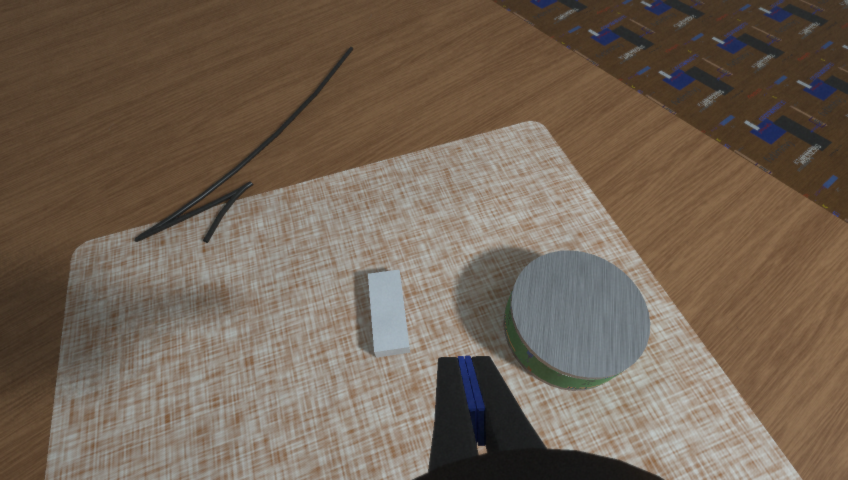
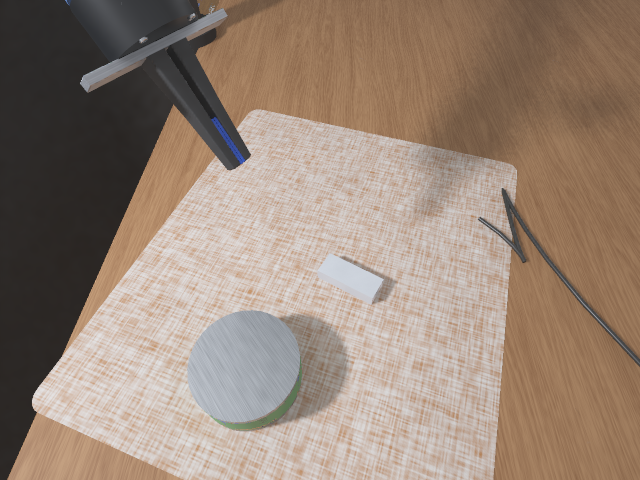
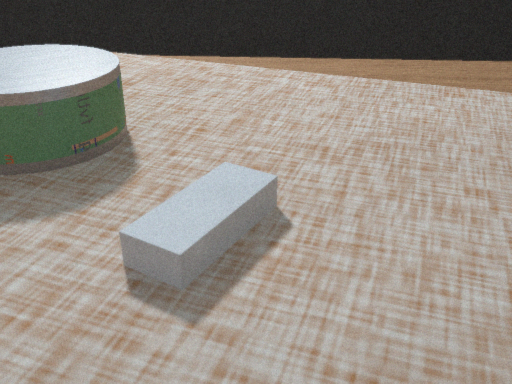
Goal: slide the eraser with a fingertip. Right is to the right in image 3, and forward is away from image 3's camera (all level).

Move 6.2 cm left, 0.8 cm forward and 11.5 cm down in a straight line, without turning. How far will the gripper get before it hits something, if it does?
About 12.0 cm
